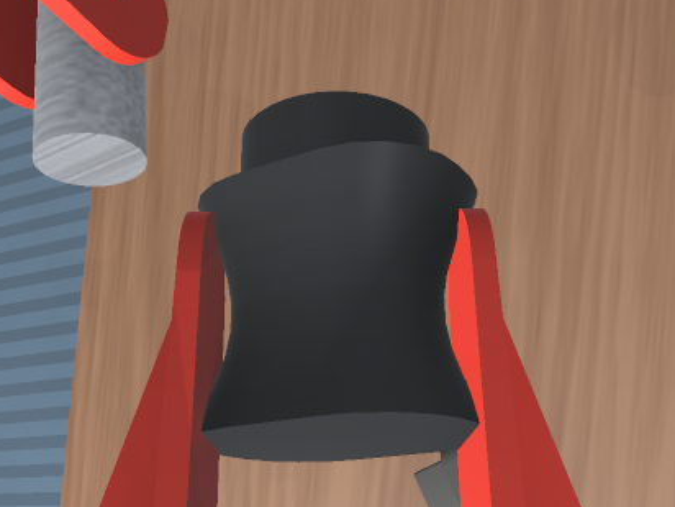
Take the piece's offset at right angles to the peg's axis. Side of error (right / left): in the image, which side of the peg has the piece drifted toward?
Right
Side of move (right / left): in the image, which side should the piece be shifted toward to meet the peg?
Left
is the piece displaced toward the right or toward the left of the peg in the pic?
toward the right
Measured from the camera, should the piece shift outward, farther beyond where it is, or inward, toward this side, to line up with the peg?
Outward
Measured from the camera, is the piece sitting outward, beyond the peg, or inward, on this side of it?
Inward
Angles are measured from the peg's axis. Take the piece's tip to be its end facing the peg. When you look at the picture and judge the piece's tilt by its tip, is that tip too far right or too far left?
The tip is too far right.
